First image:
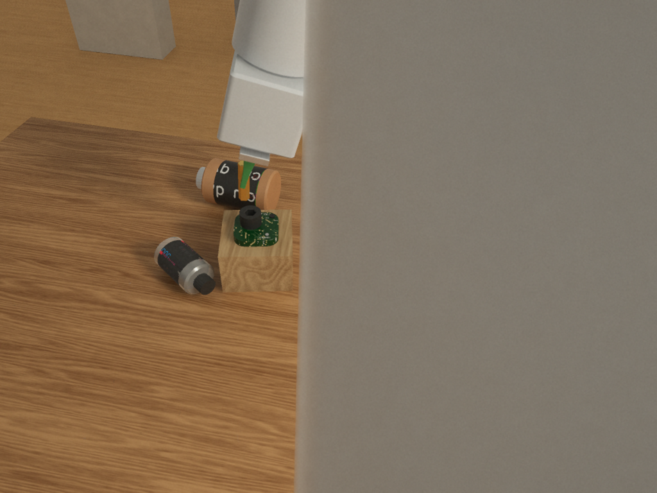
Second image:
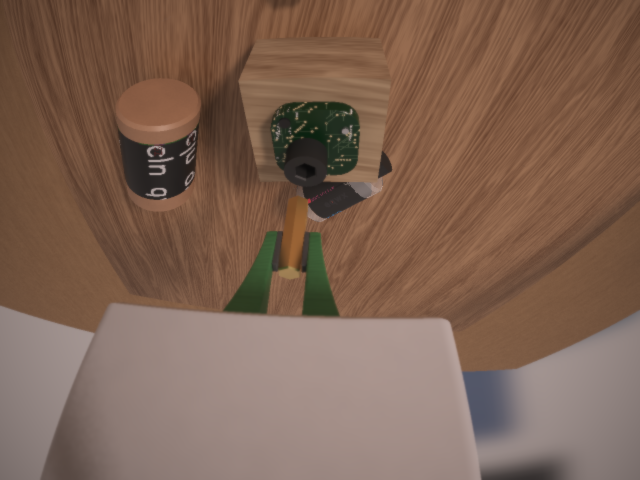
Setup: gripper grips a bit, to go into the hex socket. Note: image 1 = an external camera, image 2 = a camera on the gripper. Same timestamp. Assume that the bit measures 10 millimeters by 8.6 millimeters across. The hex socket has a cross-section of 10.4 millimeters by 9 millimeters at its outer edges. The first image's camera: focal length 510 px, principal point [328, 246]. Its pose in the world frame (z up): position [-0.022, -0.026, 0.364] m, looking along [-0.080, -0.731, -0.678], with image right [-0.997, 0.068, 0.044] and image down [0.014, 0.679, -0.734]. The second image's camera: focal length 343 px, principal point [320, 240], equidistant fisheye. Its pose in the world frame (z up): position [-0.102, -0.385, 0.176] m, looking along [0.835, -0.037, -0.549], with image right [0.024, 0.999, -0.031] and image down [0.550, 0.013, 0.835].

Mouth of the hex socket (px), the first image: [250, 212]
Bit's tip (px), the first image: [244, 198]
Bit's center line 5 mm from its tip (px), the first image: [244, 193]
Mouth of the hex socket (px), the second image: [305, 172]
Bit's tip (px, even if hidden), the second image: [298, 202]
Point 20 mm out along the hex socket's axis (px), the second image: [302, 205]
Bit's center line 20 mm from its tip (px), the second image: [293, 237]
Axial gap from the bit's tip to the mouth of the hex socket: 14.2 mm
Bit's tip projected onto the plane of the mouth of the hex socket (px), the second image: [300, 179]
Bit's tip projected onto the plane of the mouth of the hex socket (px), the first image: [245, 210]
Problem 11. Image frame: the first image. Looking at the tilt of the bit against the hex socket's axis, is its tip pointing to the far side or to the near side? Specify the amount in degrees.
Near side, 1°
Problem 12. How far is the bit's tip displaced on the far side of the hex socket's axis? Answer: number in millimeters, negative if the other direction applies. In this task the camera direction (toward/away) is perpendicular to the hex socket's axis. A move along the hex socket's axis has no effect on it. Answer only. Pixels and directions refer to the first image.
2.9
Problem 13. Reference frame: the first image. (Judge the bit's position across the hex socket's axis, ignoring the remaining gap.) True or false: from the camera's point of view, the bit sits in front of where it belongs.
False
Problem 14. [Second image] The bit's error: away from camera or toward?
Away from the camera.
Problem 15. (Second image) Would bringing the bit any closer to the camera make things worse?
No
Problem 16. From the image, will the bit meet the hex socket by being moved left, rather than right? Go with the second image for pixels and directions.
No
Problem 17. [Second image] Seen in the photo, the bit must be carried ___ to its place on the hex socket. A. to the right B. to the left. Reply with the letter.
A
